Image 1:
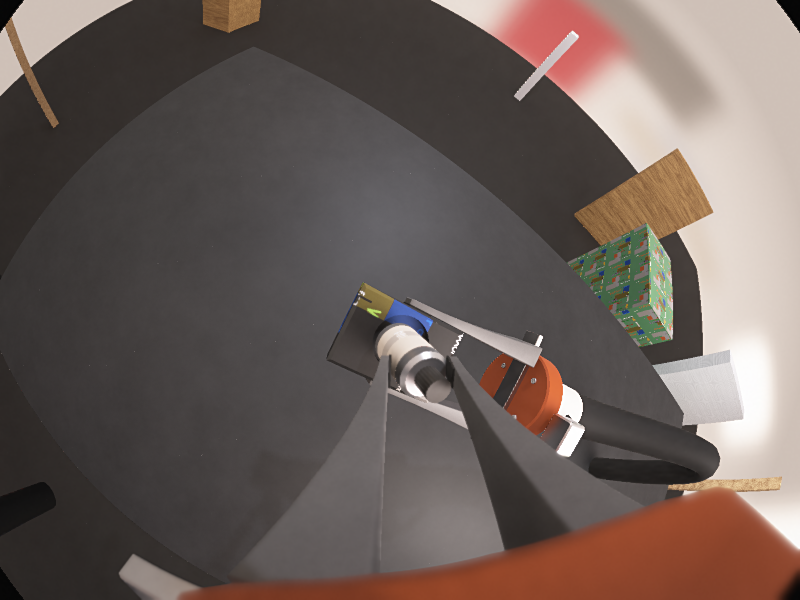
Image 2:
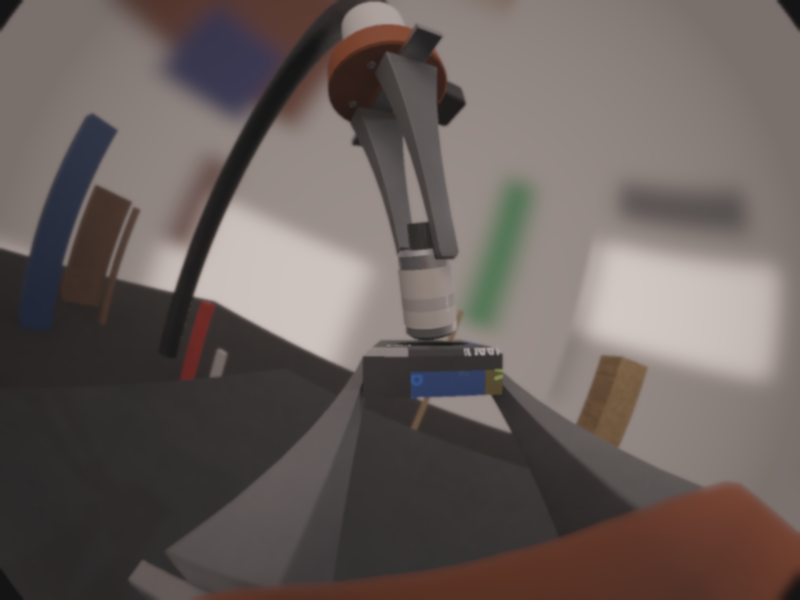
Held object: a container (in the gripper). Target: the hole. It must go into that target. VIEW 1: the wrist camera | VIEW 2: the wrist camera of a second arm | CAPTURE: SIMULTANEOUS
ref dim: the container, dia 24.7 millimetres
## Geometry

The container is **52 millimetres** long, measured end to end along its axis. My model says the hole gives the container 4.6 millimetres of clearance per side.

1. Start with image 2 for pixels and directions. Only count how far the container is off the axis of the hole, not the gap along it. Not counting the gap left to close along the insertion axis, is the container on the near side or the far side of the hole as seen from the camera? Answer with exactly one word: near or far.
far
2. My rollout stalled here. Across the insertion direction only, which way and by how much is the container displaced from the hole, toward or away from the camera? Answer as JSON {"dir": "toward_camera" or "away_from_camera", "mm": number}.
{"dir": "away_from_camera", "mm": 5.1}
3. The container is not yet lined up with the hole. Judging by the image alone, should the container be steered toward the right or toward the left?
Toward the right
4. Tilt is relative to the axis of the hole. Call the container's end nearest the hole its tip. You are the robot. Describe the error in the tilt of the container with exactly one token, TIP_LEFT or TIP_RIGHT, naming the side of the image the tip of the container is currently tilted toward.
TIP_RIGHT
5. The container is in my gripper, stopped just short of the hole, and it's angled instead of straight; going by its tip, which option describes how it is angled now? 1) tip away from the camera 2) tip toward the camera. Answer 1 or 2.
1
